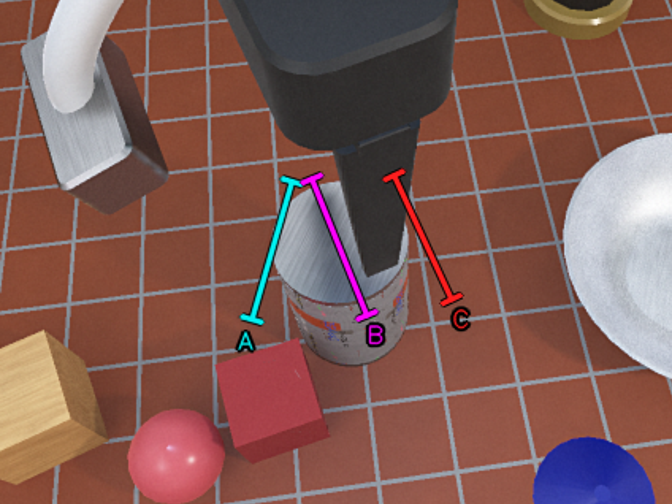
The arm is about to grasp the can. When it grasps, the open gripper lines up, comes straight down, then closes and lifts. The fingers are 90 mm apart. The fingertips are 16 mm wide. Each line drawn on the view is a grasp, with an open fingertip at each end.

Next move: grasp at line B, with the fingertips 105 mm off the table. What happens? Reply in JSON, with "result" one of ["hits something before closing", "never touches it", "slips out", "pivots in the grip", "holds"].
{"result": "holds"}
